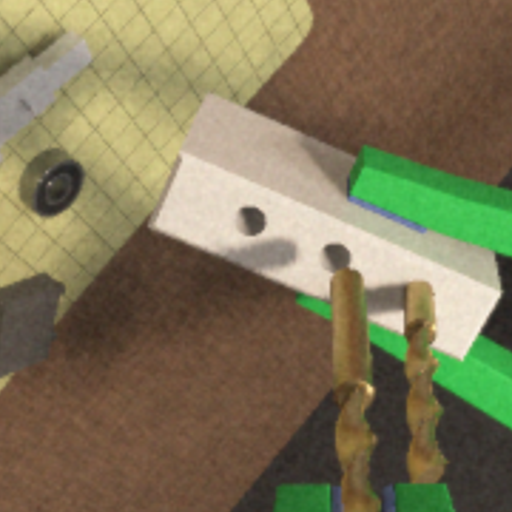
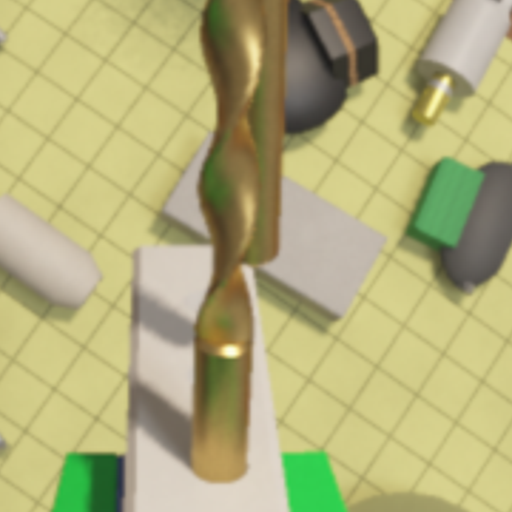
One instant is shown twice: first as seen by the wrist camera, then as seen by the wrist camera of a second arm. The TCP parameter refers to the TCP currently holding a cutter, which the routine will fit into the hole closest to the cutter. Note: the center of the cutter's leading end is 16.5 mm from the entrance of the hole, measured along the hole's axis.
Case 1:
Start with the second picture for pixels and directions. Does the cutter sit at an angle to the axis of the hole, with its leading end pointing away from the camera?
yes
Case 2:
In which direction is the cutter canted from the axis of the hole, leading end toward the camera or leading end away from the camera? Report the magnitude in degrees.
away, 4 degrees
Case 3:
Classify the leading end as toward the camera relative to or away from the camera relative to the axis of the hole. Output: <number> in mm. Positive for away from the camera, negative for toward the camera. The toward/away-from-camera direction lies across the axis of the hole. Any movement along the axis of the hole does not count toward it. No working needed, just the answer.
-0.8
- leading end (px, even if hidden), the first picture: (347, 281)
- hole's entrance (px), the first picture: (335, 258)
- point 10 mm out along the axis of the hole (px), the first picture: (333, 281)
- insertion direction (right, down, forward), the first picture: [0.03, -0.47, 0.88]
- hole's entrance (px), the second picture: (212, 375)
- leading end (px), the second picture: (252, 255)
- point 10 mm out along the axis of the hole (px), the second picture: (214, 301)
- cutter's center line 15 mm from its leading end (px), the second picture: (255, 132)
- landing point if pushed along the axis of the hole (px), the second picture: (246, 380)
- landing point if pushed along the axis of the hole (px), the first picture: (349, 243)
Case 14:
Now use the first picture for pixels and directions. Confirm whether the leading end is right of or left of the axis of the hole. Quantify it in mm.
right, 2.5 mm
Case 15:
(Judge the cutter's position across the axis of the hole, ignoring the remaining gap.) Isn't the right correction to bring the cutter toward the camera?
No
